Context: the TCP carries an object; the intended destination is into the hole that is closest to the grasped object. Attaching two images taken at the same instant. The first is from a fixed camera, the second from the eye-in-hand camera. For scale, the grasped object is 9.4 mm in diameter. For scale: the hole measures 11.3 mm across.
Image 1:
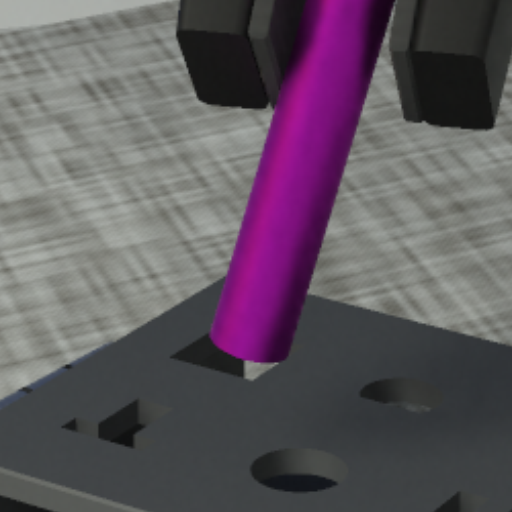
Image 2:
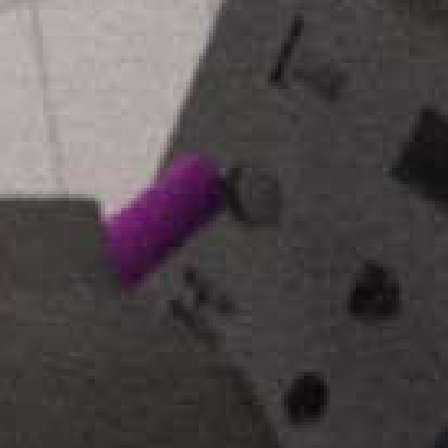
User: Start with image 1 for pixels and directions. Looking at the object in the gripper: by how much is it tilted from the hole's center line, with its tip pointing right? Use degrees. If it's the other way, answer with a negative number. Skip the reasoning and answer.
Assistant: -14
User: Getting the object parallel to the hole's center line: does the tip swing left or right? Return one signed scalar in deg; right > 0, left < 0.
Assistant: 14
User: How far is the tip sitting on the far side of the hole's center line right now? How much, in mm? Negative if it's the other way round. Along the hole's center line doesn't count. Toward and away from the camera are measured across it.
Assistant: 2.0
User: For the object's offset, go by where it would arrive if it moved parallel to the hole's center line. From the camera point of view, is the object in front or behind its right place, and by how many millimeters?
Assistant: Behind, 2.0 mm
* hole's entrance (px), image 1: (299, 469)
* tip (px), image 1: (249, 343)
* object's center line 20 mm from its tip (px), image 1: (295, 187)
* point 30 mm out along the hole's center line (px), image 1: (304, 230)
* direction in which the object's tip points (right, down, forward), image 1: [-0.29, 0.89, 0.34]
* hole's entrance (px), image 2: (254, 197)
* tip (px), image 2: (202, 185)
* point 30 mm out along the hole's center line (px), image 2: (129, 254)
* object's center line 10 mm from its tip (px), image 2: (160, 220)
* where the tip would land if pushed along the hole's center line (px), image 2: (261, 161)
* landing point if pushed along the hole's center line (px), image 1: (247, 461)
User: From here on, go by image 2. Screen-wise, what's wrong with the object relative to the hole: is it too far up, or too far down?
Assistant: It's too far up on the screen.
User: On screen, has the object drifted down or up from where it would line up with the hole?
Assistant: Up
